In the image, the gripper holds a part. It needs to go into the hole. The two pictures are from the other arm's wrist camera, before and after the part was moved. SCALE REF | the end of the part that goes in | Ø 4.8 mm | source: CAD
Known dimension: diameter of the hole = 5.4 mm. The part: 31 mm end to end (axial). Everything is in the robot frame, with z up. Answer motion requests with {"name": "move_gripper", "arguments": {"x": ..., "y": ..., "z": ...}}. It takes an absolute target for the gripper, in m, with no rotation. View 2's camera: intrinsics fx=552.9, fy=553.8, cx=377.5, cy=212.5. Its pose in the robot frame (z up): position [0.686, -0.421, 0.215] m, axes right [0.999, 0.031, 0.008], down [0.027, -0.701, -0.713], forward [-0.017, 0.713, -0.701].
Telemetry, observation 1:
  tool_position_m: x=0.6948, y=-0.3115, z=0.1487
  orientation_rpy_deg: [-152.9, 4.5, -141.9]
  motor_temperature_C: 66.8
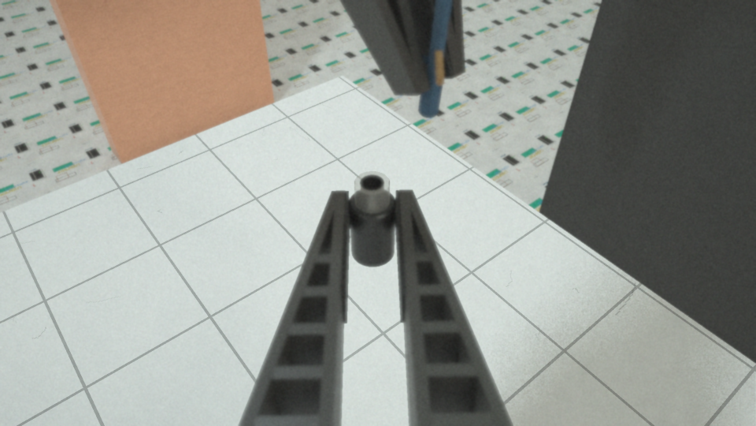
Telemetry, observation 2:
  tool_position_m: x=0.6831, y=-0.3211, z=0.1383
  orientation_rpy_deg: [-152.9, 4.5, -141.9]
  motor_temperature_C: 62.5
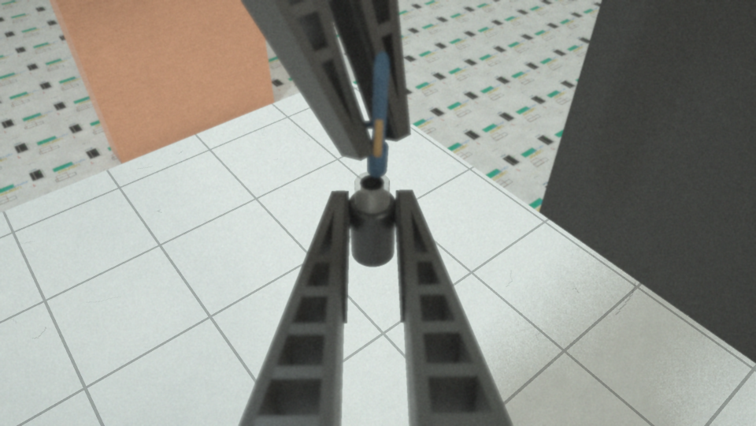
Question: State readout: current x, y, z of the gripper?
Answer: x=0.6831, y=-0.3211, z=0.1383
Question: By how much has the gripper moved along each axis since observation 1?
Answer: x=-0.0117, y=-0.0096, z=-0.0104
